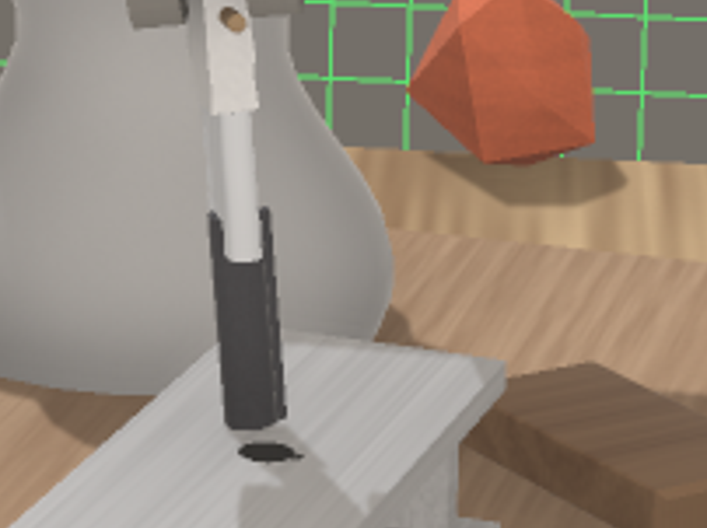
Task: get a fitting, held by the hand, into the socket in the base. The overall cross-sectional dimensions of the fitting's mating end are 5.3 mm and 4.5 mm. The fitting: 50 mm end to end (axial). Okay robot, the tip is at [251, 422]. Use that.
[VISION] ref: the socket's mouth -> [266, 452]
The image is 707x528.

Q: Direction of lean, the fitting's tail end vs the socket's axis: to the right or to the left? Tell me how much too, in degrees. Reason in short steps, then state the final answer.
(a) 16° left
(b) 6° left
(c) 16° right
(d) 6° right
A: Tip at [251, 422]
30 mm back along its center line: [222, 76]
If it were straight, that would be at [261, 78]
The difference has a component of 38.5 px to the left
At about 11.96 px/mm, that's 38.5 / 11.96 = 3.2 mm
Its tail end leans asin(3.2 / 30) = 6° that way, so its tip points to the right
Final answer: b

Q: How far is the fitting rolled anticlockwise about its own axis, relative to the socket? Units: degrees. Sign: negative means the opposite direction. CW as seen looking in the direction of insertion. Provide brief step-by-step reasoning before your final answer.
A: Across its tip, its midline runs from [221, 427] to [281, 418]
Matched to the socket, that would run from [222, 421] to [280, 423]
So it's rolled about 33° anticlockwise
Final answer: 33

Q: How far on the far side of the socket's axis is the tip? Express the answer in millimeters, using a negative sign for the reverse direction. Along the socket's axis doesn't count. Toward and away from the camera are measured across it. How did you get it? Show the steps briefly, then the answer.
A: Tip at [251, 422], socket at [266, 452]
Gap along the axis ≈ 0.4 mm
Pushed straight in, it lands at [251, 427]
Its miss has a component of 24.7 px further from the camera
Scale that way ≈ 4.2 px/mm
Offset = 24.7 / 4.2 = 5.9 mm
Final answer: 5.9
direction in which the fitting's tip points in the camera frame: [0.08, 0.99, 0.12]
